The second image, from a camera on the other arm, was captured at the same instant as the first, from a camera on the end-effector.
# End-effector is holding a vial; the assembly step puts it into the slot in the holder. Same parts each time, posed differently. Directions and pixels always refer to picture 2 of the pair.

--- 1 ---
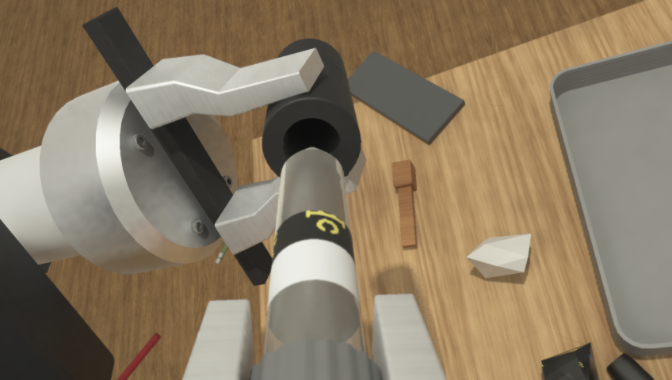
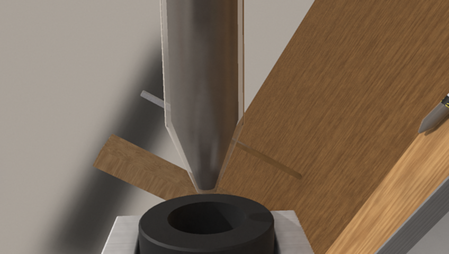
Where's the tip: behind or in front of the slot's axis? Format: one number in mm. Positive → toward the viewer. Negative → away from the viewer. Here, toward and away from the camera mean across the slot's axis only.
0.0
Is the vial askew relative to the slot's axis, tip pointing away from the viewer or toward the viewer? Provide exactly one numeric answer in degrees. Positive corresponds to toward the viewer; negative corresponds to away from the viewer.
0
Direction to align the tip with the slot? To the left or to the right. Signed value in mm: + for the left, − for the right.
0.1
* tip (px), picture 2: (206, 191)
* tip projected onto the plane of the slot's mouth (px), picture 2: (207, 216)

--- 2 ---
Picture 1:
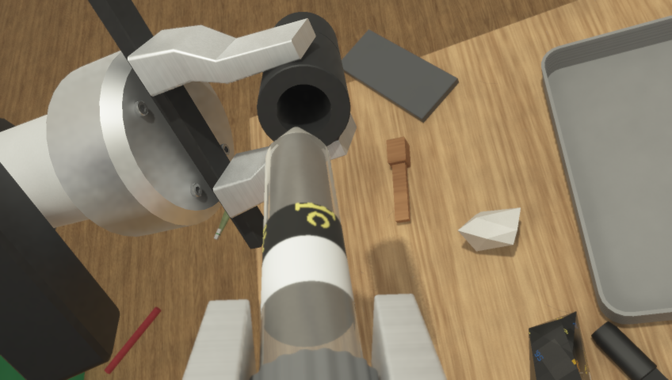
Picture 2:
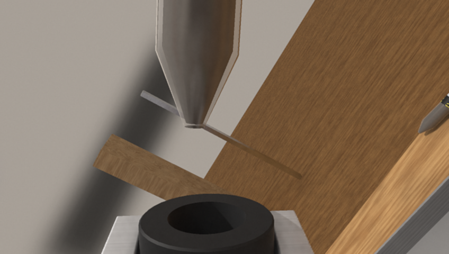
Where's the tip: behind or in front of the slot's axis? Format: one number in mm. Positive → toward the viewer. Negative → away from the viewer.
1.4
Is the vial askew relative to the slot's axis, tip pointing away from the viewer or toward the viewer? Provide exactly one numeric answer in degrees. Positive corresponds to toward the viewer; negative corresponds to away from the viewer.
1
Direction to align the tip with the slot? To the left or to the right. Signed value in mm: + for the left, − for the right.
-2.2
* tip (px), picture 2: (194, 126)
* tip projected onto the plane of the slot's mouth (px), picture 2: (196, 219)
